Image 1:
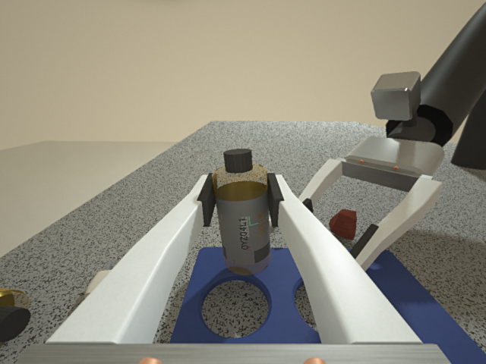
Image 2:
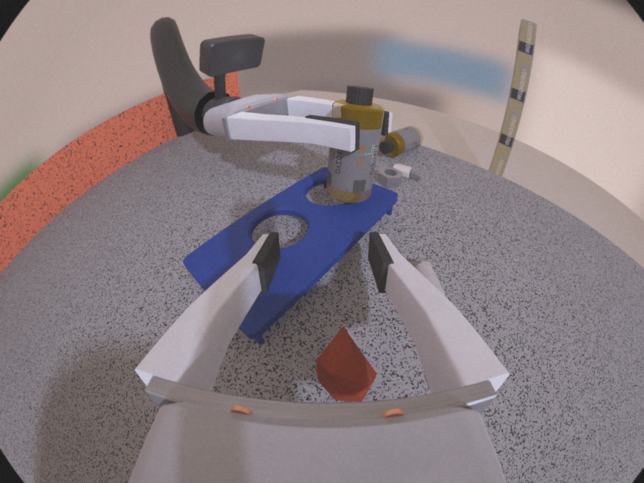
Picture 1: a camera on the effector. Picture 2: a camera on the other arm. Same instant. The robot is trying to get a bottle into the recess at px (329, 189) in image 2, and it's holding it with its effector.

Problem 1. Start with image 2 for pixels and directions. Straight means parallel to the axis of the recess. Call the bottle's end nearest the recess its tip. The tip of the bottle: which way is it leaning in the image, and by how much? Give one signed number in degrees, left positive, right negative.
5°
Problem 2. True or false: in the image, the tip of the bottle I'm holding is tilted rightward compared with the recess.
False
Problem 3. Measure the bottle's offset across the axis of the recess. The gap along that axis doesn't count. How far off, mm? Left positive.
-16 mm
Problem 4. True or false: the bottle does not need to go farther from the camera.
False
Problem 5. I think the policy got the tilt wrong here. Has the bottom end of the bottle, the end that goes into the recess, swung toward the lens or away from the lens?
toward
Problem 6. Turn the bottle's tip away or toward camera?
away
